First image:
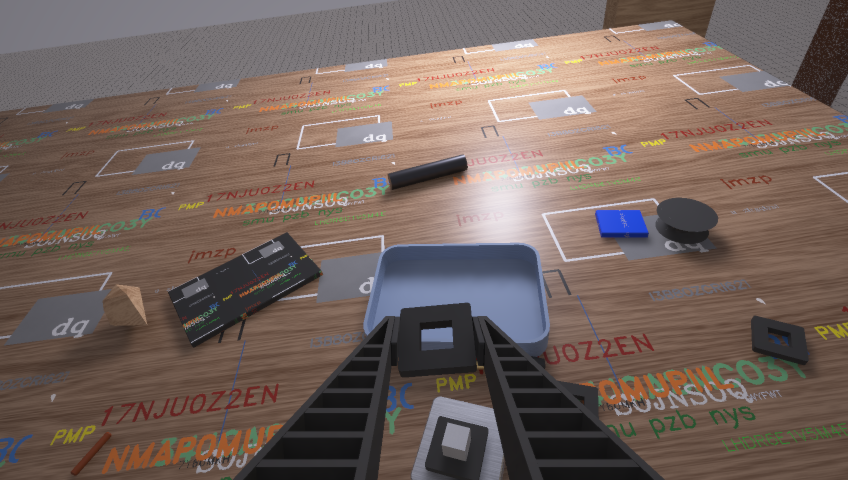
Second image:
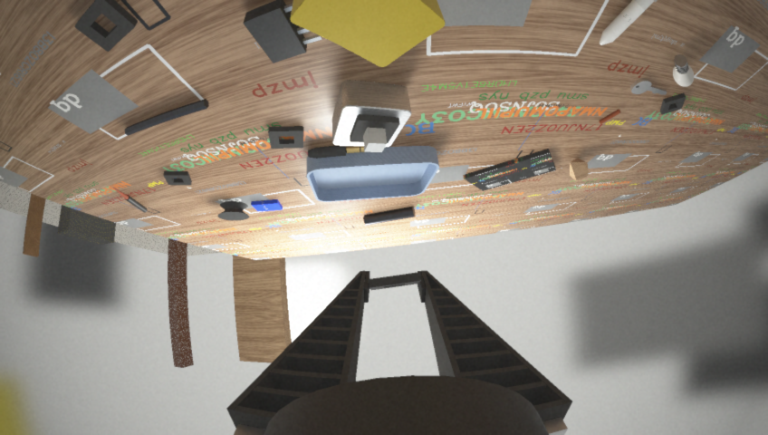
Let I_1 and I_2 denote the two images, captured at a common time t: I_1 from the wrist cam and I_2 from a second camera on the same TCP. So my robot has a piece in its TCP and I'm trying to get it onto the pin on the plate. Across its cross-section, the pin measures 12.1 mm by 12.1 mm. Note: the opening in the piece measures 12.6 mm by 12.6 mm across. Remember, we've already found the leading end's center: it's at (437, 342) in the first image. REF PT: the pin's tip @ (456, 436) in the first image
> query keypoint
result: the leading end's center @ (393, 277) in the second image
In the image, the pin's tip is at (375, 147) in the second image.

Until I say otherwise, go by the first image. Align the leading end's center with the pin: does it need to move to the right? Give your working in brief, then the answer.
Leading end at (437, 342), pin at (456, 436)
Gap along the axis ≈ 84.3 mm
Pushed straight on, it lands at (450, 440)
Its miss has a component of 5.6 px to the left
Scale that way ≈ 1.95 px/mm
Offset = 5.6 / 1.95 = 2.9 mm
=> Yes
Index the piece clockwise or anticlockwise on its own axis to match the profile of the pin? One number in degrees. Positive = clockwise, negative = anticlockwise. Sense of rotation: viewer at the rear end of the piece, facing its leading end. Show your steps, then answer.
Across its leading end, its midline runs from (401, 345) to (474, 339)
Matched to the pin, that would run from (403, 336) to (473, 348)
So it's rolled about 17° anticlockwise
=> 17
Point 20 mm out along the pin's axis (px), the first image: (453, 417)
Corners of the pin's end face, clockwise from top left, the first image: (447, 422), (470, 428), (464, 451), (441, 444)
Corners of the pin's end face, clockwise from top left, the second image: (368, 143), (386, 143), (381, 152), (364, 151)
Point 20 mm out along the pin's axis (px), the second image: (378, 175)
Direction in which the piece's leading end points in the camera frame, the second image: [-0.14, -0.95, 0.27]
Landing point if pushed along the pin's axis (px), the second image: (379, 146)
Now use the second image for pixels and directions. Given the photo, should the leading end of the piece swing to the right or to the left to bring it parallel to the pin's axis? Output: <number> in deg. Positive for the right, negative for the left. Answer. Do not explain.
2
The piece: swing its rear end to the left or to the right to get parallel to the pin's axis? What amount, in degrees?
Left, 2 deg
